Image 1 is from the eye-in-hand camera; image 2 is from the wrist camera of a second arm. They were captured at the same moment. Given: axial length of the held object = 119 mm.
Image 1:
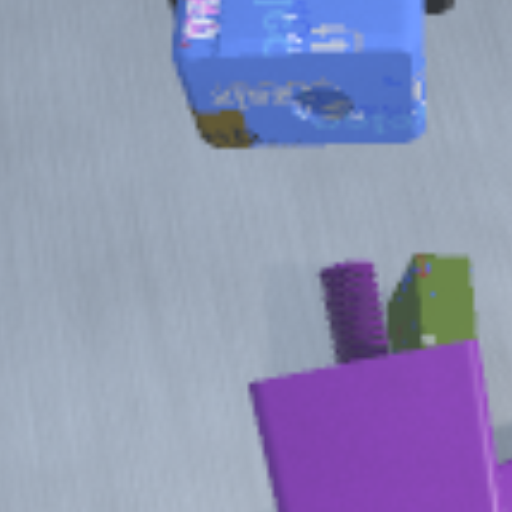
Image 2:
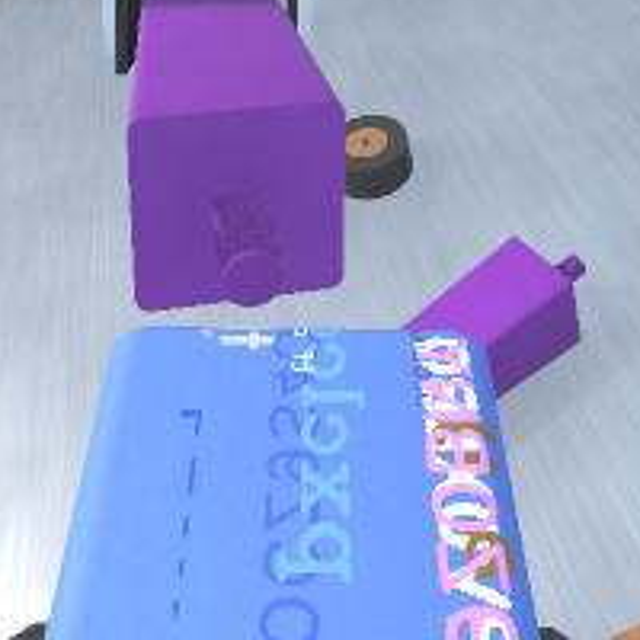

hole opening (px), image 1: (321, 105)
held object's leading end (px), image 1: (346, 268)
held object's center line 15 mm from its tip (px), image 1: (366, 374)
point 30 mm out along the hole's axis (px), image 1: (316, 300)
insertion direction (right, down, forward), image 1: [0.02, -0.97, 0.23]
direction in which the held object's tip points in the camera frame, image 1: [-0.18, -0.98, 0.05]
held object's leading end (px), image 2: (253, 280)
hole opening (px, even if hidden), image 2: (272, 423)
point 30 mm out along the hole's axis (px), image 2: (282, 192)
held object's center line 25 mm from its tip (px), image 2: (232, 169)
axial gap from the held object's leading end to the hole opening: 22.3 mm
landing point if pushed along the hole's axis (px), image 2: (240, 466)
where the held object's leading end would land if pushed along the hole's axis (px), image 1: (348, 129)
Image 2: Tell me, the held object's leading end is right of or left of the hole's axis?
left
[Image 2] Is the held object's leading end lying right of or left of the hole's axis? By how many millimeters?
2.9 mm left
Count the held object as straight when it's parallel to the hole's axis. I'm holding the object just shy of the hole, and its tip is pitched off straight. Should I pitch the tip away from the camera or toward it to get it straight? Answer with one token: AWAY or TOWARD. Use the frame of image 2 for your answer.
AWAY
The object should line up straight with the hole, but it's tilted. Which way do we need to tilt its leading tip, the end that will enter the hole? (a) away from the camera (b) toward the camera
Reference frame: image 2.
a
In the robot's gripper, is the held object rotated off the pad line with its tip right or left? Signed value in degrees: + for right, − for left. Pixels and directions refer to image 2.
11
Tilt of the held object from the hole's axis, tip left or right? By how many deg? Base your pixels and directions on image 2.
10° right
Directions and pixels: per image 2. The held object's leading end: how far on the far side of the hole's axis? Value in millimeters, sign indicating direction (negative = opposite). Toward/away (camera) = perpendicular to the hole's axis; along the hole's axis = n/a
6.7
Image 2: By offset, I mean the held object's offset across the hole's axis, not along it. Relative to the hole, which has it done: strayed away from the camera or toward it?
away
